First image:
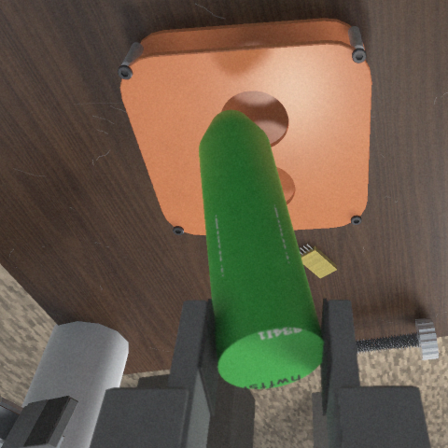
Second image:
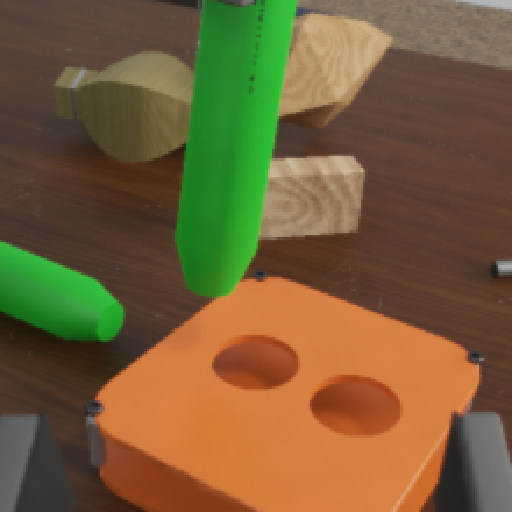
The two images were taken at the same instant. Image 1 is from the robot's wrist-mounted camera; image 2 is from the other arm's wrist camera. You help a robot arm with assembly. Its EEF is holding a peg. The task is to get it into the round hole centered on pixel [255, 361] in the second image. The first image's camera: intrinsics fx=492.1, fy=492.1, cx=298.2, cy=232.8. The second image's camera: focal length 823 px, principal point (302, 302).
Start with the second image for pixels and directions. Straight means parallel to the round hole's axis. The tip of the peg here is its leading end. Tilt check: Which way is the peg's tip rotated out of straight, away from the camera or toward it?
The tip is rotated 8° toward the camera.
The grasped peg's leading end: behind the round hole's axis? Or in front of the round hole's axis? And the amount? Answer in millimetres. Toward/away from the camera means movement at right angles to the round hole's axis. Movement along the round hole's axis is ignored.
3.4 mm behind
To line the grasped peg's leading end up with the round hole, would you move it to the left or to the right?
Right
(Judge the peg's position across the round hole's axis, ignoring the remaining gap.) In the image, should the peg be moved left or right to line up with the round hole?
Right
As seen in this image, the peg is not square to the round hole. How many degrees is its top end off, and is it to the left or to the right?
6 degrees, to the right
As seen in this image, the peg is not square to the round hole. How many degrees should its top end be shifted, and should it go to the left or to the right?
6 degrees, to the left
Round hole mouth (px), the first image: (254, 122)
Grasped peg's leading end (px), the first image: (230, 128)
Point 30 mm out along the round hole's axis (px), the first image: (250, 163)
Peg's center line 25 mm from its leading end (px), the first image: (238, 167)
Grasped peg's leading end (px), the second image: (210, 286)
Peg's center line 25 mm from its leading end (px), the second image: (220, 213)
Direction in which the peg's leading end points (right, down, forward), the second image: [-0.17, 0.89, 0.42]
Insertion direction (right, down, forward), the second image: [-0.07, 0.83, 0.56]
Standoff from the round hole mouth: 27.1 mm
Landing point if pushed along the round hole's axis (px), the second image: (209, 353)
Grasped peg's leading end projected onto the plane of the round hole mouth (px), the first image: (236, 92)
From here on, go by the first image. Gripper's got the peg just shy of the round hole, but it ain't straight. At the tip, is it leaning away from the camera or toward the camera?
Away
